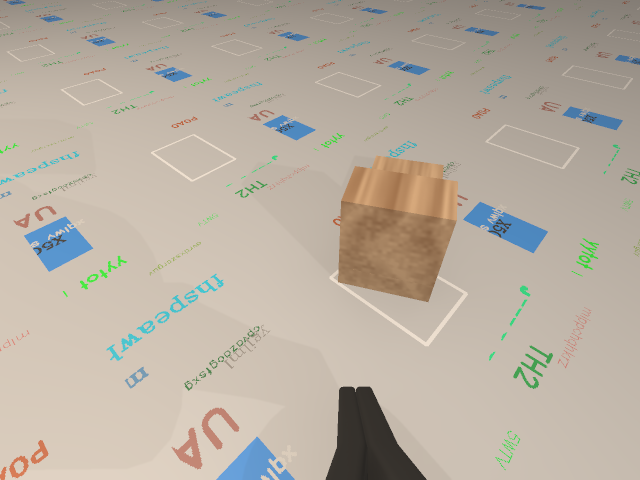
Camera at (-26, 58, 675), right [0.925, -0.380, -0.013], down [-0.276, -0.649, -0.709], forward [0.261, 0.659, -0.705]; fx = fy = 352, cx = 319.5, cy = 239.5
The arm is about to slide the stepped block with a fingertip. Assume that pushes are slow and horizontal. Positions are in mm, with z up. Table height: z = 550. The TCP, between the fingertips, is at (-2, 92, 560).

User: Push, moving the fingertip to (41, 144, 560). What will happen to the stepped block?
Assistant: It slides along with almost no turn.

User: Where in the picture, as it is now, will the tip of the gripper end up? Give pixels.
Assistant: (389, 256)

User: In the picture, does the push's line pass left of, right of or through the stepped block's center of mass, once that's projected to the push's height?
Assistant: Through it

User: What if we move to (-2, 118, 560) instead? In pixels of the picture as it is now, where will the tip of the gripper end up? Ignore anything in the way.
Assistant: (323, 338)

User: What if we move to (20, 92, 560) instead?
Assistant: (414, 383)

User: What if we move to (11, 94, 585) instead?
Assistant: (400, 349)
